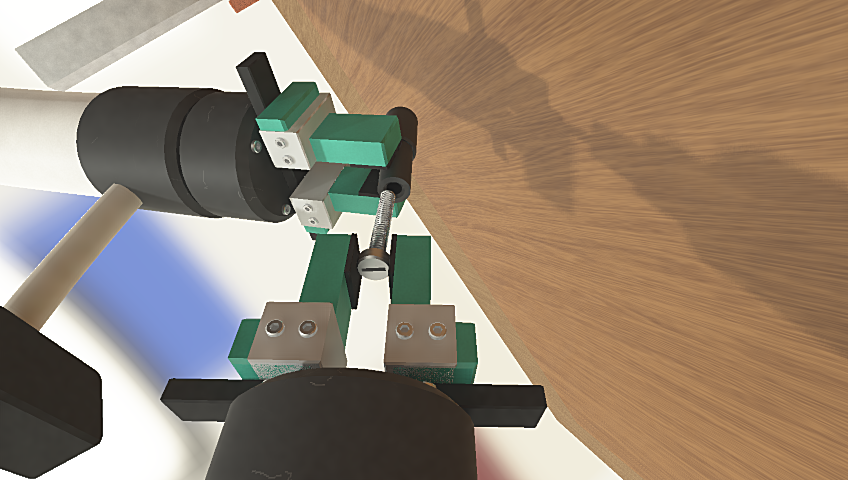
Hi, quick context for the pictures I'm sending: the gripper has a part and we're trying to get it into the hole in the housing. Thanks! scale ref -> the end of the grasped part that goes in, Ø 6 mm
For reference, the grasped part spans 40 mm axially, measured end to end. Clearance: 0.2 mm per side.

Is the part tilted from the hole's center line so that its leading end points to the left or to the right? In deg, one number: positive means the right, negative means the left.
2.6

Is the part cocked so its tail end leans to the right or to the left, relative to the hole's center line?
left

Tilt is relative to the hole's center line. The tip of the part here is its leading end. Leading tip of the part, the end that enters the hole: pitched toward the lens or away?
Away

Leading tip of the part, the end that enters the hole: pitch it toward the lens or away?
Toward the lens

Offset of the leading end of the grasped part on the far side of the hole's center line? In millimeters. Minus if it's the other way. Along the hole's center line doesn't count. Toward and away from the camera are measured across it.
0.4

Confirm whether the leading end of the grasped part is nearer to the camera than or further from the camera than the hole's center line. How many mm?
0.4 mm further

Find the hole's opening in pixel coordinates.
[394, 190]

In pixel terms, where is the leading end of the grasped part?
[388, 195]

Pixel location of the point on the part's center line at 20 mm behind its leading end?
[381, 229]

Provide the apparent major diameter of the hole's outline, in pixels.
16

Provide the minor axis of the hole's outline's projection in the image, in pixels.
12

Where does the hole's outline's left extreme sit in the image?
[386, 189]

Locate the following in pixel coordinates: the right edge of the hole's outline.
[401, 191]

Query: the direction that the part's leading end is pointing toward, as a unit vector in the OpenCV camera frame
[0.05, -0.67, 0.74]

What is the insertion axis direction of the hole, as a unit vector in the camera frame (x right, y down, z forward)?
[0.02, -0.72, 0.69]

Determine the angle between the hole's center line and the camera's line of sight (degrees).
39.6

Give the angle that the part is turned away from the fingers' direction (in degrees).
4.5

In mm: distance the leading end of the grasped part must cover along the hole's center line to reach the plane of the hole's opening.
3.3 mm

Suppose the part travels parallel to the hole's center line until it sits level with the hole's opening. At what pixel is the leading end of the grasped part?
[388, 190]

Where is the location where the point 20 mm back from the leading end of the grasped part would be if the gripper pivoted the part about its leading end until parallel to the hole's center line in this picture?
[383, 232]

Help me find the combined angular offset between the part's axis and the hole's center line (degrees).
4.5
